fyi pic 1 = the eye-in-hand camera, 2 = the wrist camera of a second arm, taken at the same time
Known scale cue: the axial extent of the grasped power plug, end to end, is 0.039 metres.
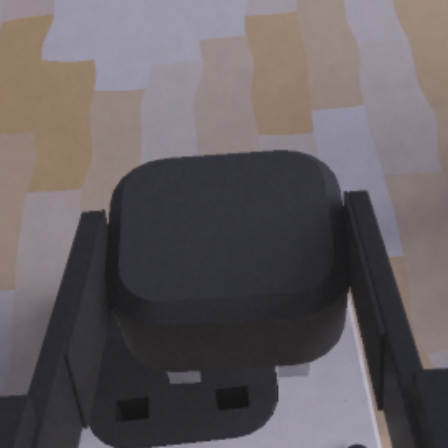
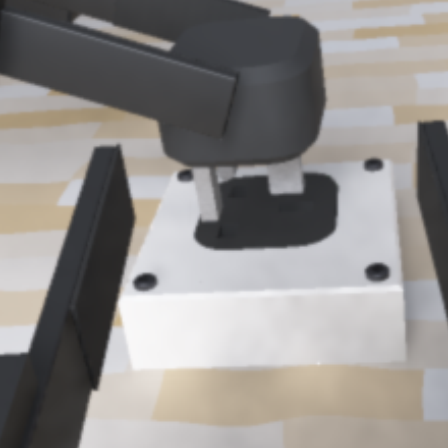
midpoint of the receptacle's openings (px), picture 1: (179, 365)
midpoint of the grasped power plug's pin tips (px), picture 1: (237, 331)
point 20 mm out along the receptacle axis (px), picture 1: (167, 319)
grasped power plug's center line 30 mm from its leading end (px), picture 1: (228, 251)
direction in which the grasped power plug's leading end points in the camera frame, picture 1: [0.07, 0.57, 0.82]
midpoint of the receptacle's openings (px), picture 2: (268, 208)
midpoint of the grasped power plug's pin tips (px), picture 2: (258, 192)
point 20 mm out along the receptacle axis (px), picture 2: (260, 140)
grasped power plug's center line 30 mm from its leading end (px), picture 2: (241, 79)
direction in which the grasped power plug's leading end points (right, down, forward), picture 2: [0.13, 0.89, 0.45]
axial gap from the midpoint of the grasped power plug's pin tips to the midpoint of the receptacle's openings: 12.1 mm
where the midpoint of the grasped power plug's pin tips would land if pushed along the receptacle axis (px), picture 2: (263, 234)
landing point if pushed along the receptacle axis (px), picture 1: (241, 358)
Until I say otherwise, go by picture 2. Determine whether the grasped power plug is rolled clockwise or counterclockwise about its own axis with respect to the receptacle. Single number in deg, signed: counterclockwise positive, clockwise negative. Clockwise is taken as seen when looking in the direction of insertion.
-3
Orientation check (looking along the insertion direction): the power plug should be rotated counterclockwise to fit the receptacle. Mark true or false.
True
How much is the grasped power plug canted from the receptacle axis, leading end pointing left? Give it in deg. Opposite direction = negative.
-1
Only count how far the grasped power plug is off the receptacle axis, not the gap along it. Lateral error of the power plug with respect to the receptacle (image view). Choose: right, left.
Left
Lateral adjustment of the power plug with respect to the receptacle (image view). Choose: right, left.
Right
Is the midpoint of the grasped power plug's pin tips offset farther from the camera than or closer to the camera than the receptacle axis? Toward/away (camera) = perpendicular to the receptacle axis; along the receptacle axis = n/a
closer
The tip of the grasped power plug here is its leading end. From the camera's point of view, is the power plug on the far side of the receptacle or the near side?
The near side
